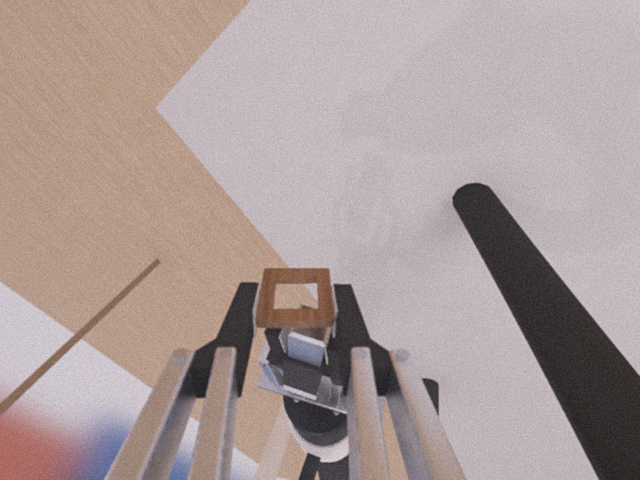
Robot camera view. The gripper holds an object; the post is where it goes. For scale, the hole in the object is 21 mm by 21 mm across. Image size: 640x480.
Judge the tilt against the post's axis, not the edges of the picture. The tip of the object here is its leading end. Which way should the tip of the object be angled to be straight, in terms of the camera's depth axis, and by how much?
Away from the camera, 13°

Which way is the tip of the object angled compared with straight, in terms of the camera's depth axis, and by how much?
Toward the camera, 13°

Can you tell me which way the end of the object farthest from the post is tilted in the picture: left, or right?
Left

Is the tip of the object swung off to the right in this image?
Yes.

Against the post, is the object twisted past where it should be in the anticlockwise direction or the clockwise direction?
anticlockwise

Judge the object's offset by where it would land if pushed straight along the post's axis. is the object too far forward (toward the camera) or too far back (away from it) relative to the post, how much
too far back, 3.8 mm

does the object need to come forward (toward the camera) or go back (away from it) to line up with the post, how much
forward, 3.8 mm

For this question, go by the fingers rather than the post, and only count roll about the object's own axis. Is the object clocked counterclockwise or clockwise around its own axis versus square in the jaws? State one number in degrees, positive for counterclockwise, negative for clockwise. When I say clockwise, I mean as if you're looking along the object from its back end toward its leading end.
0
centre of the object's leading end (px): (296, 298)
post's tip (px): (312, 322)
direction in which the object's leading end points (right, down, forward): [-0.03, 0.81, 0.59]
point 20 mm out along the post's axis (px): (315, 304)
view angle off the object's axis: 43 degrees
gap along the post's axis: 17.0 mm
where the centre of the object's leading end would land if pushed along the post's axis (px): (295, 314)
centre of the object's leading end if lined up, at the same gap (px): (314, 307)
